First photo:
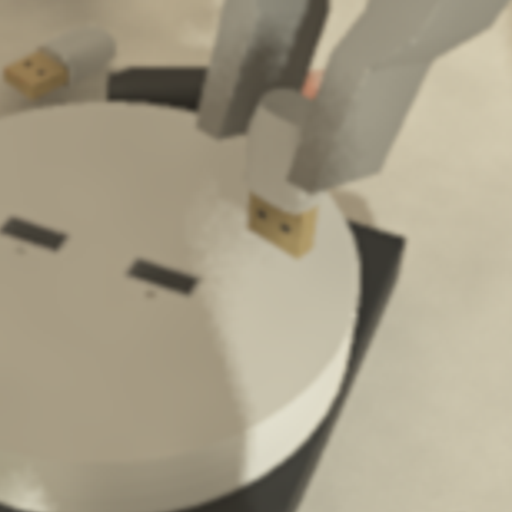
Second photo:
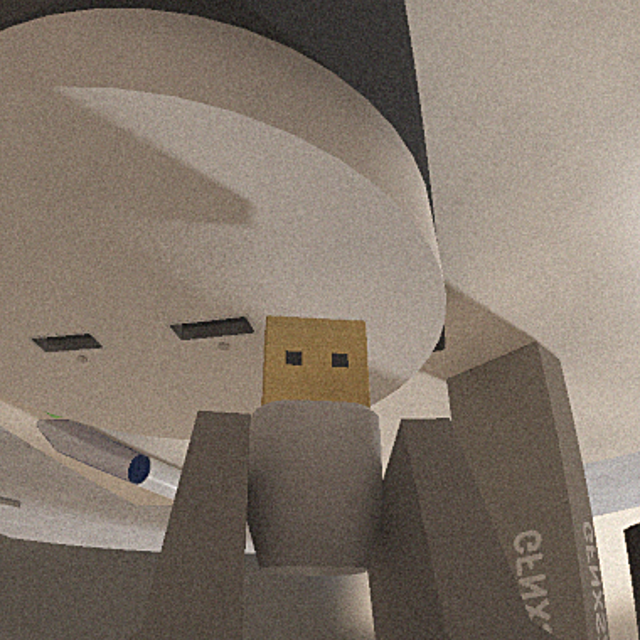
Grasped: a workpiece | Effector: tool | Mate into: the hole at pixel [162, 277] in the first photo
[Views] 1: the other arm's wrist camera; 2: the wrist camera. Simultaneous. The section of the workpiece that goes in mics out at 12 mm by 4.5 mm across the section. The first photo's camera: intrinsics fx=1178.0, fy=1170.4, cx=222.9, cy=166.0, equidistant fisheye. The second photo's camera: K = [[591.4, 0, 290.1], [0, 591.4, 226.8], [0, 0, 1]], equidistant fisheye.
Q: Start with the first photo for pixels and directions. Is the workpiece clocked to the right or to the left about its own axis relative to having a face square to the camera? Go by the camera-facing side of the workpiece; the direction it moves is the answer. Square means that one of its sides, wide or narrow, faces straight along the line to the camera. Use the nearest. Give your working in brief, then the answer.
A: Across its tip, its midline runs from [253, 223] to [306, 255]
Square to the camera, that would run from [246, 235] to [313, 242]
So it's rolled about 35° to the left
Answer: Left
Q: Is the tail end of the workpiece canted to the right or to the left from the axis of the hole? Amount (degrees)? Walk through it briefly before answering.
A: Tip at [279, 239]
20 mm back along its center line: [288, 151]
If it were straight, that would be at [289, 151]
The difference has a component of 1.0 px to the left
At about 6.0 px/mm, that's 1.0 / 6.0 = 0.2 mm
Its tail end leans asin(0.2 / 20) = 1° that way, so its tip points to the right
Answer: 1° left
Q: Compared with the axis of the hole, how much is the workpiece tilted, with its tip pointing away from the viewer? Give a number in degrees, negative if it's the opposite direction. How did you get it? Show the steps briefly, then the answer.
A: If it were straight, the workpiece would be seen about 47° from end-on
It's seen about 47° from end-on
Its tail end leans 47 - 47 = 0°
Answer: 0
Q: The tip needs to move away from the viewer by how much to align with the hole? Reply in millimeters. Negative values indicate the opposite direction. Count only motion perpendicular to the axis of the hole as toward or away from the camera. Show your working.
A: The first photo: tip at [279, 239], hole at [162, 277]
The second photo: tip at [314, 326], hole at [212, 328]
Let g be the gap along the axis, d the offset away from the first photo's camera, and s the offset to the right in the first photo
s ≈ 20.3 mm
In the first photo it looks 7.2 mm out along the axis: 0.71 g + 0.71 d - 0.05 s = 7.2
In the second photo it looks -1.5 mm out along the axis: 0.86 g - 0.37 d - 0.35 s = -1.5
Solving: g = 8.0 mm, d = 3.5 mm
Answer: -3.5
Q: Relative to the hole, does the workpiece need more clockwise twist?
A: No.
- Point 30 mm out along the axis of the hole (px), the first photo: [165, 147]
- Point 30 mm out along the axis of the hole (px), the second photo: [194, 526]
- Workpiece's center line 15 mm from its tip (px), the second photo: [314, 442]
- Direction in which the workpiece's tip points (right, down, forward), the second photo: [0.02, -0.76, 0.65]
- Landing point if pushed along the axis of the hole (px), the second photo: [313, 274]
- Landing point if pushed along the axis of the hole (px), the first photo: [276, 270]
